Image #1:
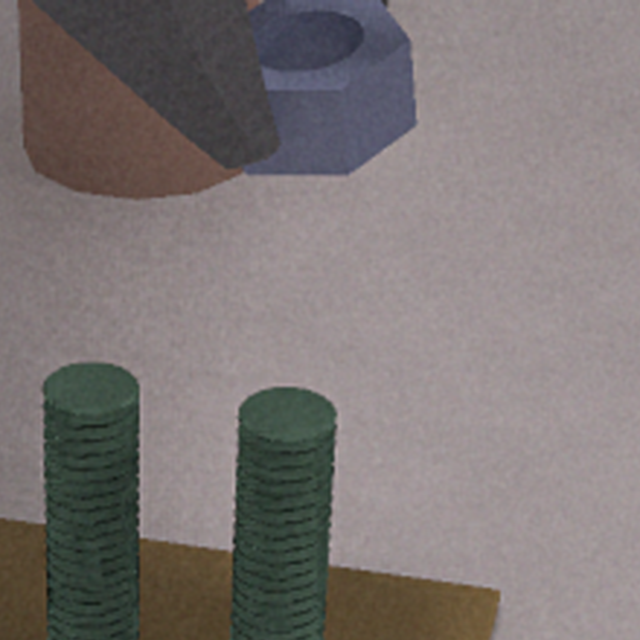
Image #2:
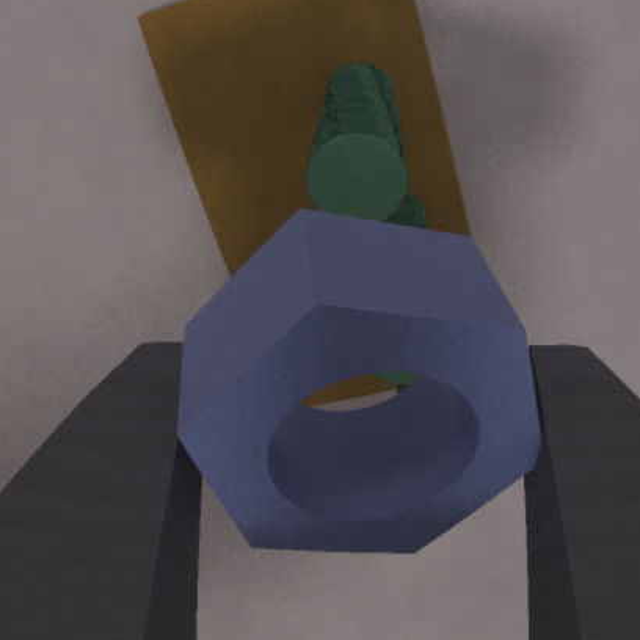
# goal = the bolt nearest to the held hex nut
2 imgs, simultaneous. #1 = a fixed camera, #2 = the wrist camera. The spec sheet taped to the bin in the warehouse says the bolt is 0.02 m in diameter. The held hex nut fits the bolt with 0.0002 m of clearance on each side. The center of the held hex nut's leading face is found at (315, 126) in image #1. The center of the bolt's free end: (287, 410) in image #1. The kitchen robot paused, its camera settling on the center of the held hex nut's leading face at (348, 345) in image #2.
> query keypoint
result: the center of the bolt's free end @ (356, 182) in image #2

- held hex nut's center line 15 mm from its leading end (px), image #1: (307, 51)
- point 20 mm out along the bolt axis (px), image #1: (292, 318)
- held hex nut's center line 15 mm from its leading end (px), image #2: (371, 439)
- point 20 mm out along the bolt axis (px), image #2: (354, 225)
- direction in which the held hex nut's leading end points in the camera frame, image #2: [-0.17, -0.46, 0.87]
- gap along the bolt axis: 59.0 mm
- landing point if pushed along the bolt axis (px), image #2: (356, 169)
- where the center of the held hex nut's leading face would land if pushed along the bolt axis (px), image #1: (300, 413)
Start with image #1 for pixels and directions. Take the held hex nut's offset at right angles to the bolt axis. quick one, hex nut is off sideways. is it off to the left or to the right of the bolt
to the right
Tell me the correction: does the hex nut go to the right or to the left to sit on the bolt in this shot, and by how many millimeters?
To the left, 2.5 millimeters
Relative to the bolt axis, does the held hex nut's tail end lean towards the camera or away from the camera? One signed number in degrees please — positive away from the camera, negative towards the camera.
-7
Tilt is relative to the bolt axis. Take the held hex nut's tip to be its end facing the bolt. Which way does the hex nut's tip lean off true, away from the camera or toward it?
Away
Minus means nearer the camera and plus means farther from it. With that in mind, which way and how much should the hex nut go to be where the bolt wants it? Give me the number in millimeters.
+1.1 mm
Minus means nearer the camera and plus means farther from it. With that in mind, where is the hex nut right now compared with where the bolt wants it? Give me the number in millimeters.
-1.1 mm
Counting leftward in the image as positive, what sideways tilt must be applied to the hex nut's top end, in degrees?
-8°
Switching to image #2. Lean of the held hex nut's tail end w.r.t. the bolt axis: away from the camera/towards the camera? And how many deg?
away, 4 deg
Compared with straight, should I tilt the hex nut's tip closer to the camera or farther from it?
Farther from the camera.
